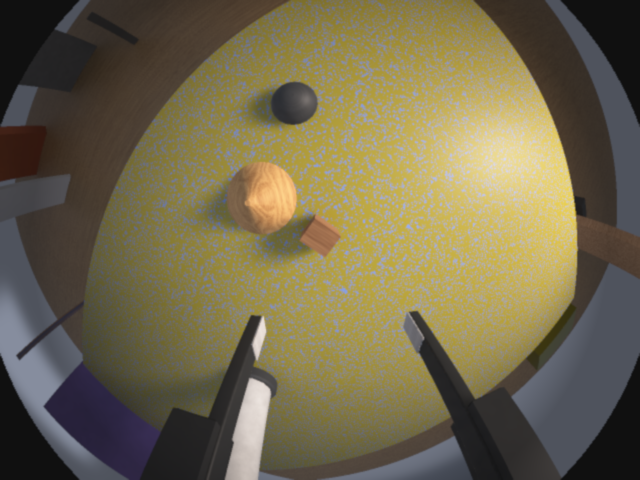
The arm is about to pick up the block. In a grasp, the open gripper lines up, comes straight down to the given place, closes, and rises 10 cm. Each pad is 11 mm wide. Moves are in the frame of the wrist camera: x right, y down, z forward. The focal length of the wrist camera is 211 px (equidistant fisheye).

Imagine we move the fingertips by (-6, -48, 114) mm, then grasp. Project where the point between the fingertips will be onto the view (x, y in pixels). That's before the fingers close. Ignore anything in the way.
(322, 238)

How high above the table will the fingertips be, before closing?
15 mm

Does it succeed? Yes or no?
Yes

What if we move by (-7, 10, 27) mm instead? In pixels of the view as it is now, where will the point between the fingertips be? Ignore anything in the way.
(323, 323)

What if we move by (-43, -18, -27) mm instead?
(239, 306)

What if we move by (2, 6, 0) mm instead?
(340, 333)

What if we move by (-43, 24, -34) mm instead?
(245, 393)
